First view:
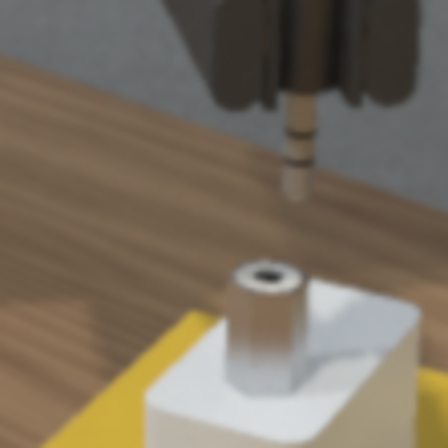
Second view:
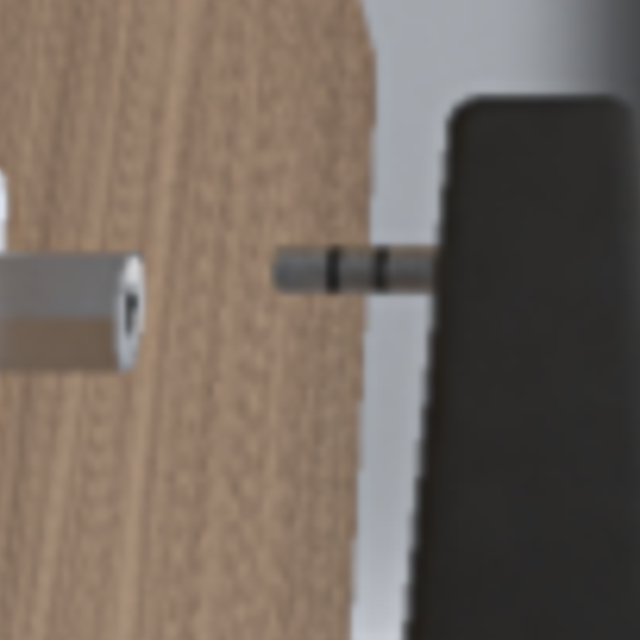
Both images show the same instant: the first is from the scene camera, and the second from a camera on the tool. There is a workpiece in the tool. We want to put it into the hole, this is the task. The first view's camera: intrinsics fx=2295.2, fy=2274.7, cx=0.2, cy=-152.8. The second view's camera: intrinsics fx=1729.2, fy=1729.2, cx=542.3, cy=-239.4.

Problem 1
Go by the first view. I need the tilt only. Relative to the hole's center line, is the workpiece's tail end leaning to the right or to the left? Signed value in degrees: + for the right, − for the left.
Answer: 0
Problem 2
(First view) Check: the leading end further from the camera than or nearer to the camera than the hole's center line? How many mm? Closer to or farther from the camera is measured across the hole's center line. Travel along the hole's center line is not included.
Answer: 0.4 mm nearer
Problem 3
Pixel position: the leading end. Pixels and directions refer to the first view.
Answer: (297, 195)
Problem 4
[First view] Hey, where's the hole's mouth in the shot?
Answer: (268, 277)
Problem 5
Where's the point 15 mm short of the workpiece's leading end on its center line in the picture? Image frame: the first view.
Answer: (302, 75)
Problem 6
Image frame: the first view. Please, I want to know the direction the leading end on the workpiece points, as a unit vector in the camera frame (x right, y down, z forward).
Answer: [0.00, 0.97, 0.25]
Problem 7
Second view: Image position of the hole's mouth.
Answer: (130, 309)
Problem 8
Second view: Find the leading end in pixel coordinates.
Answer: (273, 270)
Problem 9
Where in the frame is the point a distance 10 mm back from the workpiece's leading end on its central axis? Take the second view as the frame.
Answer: (406, 270)
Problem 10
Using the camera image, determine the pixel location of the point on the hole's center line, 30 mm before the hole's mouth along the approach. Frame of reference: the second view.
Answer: (529, 309)
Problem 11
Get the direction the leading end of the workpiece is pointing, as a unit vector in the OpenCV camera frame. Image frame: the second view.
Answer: [-1.00, 0.00, 0.00]
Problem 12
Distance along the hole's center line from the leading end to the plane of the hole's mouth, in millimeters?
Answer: 10.8 mm
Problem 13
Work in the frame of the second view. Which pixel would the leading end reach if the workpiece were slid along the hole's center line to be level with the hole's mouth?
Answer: (129, 270)
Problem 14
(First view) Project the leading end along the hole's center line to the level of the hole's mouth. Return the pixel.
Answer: (294, 280)
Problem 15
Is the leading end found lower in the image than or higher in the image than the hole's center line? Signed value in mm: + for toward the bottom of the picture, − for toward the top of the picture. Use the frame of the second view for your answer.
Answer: -2.9
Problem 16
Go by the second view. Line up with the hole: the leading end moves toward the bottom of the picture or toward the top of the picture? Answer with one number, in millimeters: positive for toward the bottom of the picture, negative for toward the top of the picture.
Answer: 2.9
